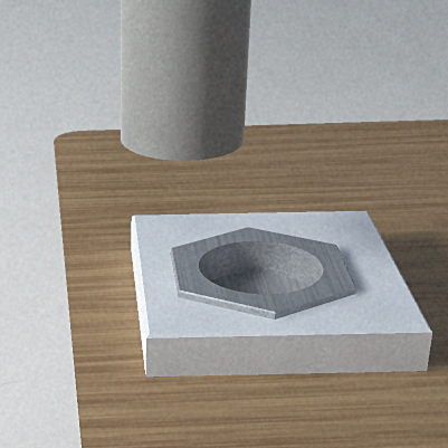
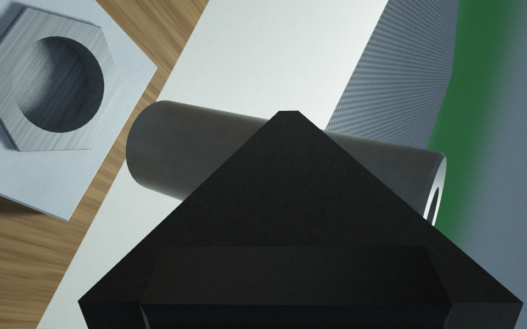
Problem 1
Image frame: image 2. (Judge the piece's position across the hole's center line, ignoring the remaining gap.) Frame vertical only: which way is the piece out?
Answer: Toward the bottom
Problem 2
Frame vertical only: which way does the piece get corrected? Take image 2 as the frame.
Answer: Toward the top
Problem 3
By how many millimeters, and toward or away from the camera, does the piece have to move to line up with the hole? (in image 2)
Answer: 20.9 mm toward the camera.
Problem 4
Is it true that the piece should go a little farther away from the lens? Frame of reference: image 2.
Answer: No
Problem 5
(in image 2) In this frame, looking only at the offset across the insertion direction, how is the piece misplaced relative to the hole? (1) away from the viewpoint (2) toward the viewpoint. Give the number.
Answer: 1
